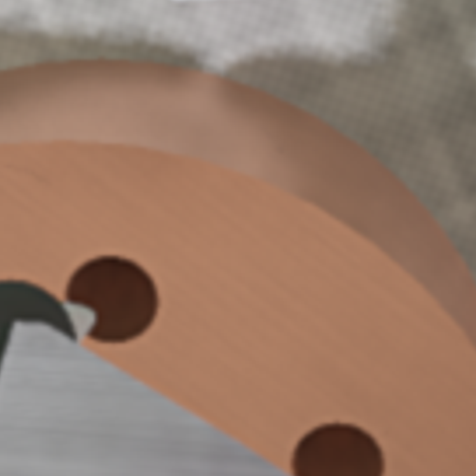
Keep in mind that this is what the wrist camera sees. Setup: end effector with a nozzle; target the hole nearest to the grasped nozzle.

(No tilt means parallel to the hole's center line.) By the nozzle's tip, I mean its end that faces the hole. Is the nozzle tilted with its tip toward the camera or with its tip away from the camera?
It's tilted 15.1° with its tip away from the camera.
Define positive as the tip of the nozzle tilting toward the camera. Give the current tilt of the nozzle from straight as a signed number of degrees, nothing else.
-15.1
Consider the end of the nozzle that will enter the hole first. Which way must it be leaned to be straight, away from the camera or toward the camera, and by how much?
Toward the camera, 15.1°
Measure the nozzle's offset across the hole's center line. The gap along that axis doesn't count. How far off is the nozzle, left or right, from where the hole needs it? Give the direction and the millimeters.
2.5 mm left
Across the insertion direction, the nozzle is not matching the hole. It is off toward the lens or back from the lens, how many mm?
Toward the lens, 7.5 mm.
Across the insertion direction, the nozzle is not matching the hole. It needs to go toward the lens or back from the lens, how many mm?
Back from the lens, 7.5 mm.
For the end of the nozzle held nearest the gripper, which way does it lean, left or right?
left
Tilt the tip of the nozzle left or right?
Left
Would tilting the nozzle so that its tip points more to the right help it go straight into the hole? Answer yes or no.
no
